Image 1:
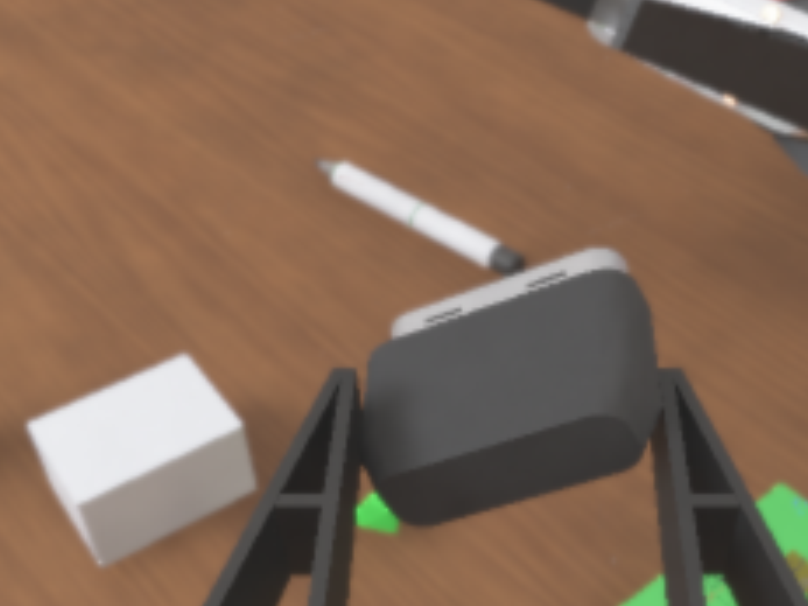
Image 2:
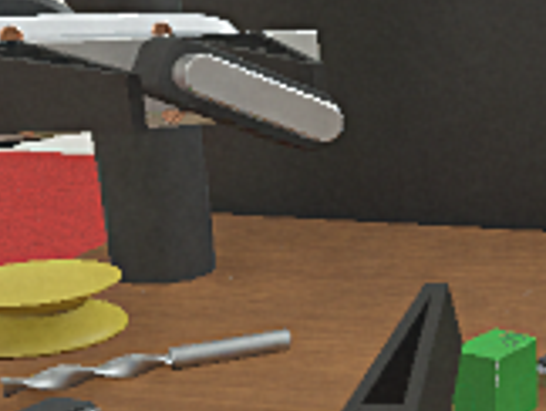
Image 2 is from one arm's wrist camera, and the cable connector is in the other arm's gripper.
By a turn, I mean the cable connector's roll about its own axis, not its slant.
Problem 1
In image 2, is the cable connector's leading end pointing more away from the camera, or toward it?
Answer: toward

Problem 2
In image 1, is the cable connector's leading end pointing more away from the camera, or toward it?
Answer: away

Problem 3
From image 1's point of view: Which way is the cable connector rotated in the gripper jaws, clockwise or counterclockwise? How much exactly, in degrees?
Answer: counterclockwise, 25 degrees

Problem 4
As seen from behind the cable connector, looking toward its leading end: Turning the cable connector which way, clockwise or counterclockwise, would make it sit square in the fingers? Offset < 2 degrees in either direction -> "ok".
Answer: clockwise

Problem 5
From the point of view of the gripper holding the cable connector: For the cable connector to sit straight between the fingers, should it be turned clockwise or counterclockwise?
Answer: clockwise
